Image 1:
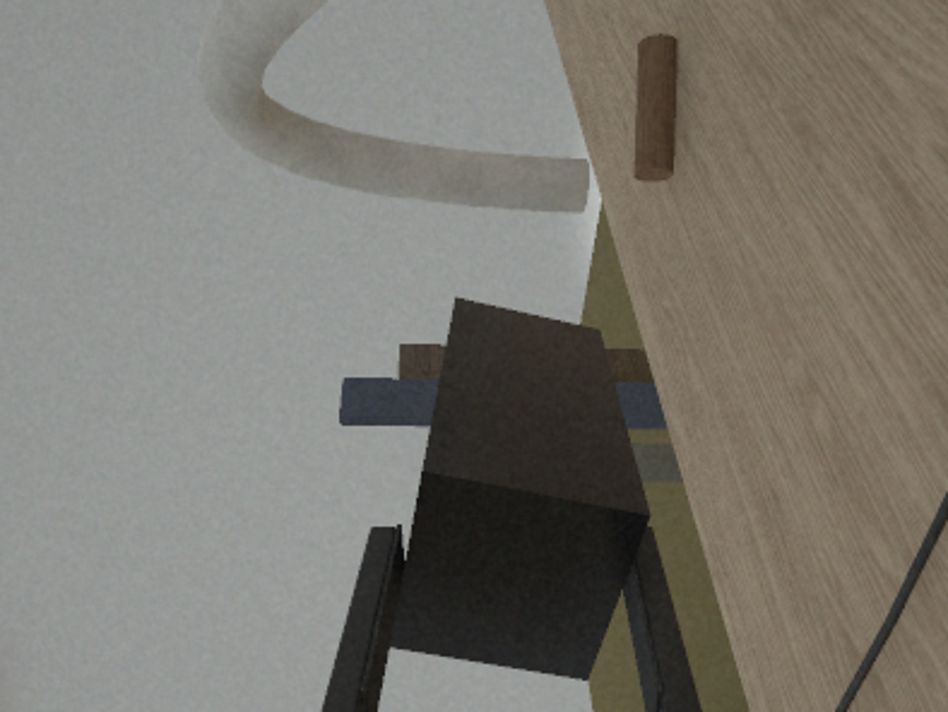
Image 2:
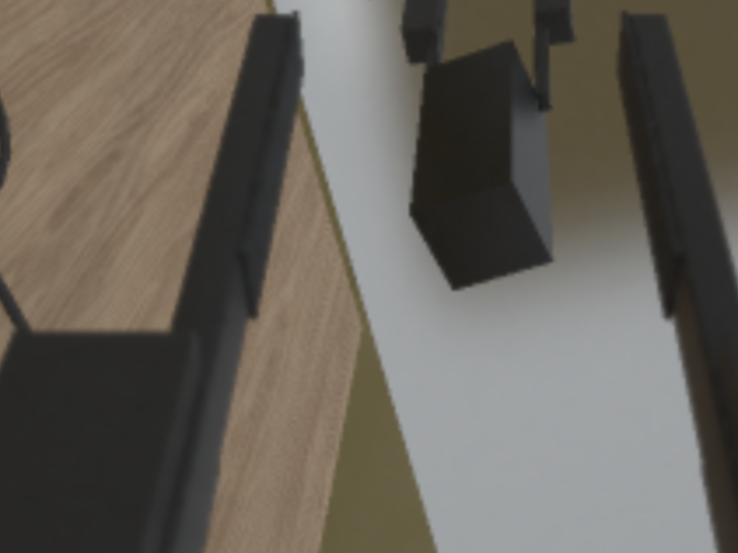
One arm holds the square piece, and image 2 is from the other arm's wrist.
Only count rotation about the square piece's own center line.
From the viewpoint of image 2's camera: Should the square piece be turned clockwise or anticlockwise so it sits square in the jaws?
Clockwise

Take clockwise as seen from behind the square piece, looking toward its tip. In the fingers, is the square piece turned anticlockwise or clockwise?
Clockwise
